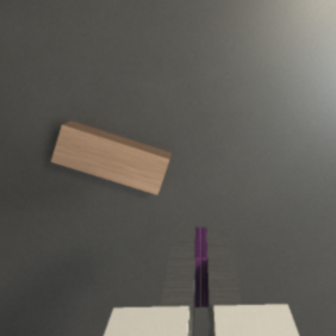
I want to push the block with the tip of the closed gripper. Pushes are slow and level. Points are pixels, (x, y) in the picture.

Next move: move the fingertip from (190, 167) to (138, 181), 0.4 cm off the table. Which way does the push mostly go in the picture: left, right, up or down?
left

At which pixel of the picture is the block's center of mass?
(113, 157)

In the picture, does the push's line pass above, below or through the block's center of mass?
Below it

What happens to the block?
It slides, and turns clockwise by about 15° (seen from above).
